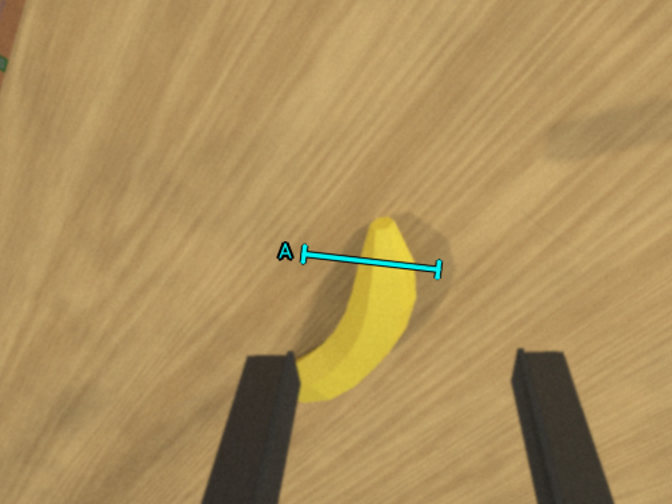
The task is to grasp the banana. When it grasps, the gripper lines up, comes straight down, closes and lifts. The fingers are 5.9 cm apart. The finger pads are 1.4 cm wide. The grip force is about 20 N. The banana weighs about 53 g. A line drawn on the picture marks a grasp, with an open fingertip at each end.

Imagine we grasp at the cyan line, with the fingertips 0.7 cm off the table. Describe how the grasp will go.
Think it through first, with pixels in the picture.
Open fingertips: (304, 254) and (438, 269)
Way in: clear.
The fingers overlap it by 1.6 cm from their tips.
Width at the pads: 2.6 cm
Once gripped, the pads press on it about 10° from head-on.
Weight: about 53 g
Center of mass: (352, 336), 4.6 cm horizontally from the middle of where it's gripped
The pads can hold that.
Answer: It's held firmly, and lifts cleanly.
